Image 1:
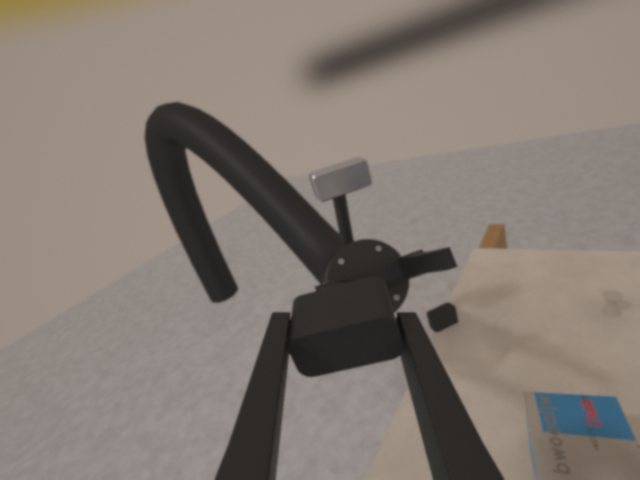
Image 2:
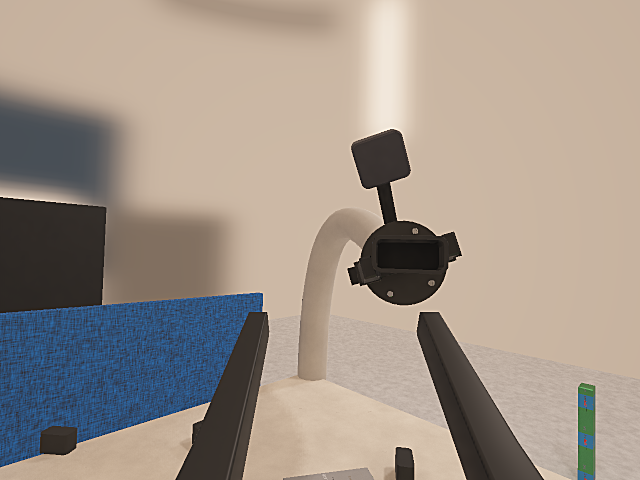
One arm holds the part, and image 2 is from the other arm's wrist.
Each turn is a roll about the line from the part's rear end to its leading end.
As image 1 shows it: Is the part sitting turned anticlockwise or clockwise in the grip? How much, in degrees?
anticlockwise, 17.6°
